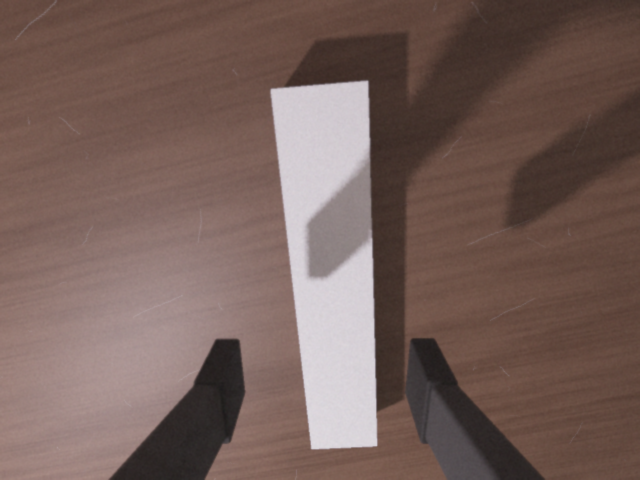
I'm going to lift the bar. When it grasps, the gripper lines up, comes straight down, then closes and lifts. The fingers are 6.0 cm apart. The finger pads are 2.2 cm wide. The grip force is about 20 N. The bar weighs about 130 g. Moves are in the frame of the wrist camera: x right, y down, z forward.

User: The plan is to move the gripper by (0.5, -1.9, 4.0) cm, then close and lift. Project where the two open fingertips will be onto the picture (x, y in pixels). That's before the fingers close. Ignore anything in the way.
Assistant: (273, 295) and (396, 295)

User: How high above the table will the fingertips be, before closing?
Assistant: 1.4 cm

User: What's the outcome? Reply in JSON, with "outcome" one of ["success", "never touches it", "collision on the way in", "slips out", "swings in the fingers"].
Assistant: {"outcome": "success"}

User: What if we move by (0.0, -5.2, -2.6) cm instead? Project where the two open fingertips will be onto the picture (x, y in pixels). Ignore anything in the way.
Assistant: (221, 219) and (432, 218)

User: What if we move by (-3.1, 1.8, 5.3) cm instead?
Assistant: (209, 361) and (322, 361)
